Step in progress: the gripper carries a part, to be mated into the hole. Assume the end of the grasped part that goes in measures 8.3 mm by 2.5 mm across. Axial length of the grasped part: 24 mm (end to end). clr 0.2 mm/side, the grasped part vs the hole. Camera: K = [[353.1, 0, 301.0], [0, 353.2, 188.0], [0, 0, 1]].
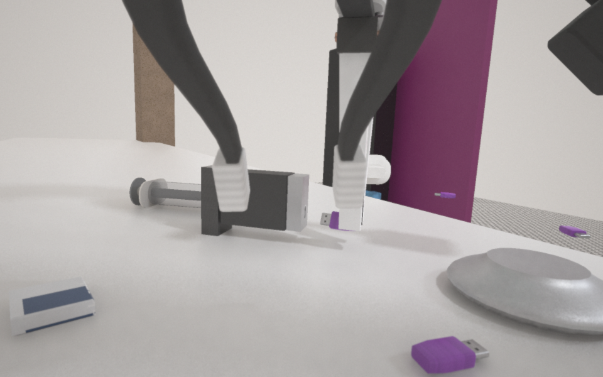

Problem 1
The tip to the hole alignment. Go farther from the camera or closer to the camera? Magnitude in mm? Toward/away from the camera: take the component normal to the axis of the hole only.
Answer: Can't tell exactly from this view: probably between 7.0 mm closer and 6.0 mm farther. I'd look again from closer, or from another side.
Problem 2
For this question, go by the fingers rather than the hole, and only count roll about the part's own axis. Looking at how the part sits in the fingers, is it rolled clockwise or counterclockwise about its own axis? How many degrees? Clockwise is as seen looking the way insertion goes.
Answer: Hard to tell from this view: probably between 56.0° clockwise and 18.0° clockwise. A closer look or another angle would help.
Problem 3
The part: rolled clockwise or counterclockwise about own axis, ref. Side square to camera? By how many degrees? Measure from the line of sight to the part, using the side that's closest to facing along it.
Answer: Hard to tell from this view: somewhere between 35.0° clockwise and 3.0° counterclockwise. A closer look or another angle would help.
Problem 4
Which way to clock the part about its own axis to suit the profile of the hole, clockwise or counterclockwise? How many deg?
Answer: Hard to tell from this view: probably between 2.0° counterclockwise and 40.0° counterclockwise. I'd look again from closer, or from another side.
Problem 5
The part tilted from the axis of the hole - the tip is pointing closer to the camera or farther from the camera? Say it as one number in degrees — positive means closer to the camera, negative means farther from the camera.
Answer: -8.2
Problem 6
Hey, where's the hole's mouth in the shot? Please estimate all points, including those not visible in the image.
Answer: [305, 212]
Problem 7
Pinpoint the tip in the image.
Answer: [321, 218]
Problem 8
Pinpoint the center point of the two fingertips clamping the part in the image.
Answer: [351, 225]
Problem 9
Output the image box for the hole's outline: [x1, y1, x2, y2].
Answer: [304, 206, 305, 218]
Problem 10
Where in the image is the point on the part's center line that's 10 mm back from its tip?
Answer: [335, 220]
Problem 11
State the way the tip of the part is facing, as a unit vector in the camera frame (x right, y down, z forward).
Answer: [-0.92, -0.09, 0.38]
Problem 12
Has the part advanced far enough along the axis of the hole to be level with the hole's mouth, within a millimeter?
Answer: No
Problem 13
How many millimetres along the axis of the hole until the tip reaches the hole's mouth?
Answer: 11.3 mm
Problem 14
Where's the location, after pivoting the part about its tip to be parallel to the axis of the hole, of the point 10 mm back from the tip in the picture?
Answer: [336, 220]
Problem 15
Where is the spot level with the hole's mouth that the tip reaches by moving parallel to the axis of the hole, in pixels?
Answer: [304, 216]
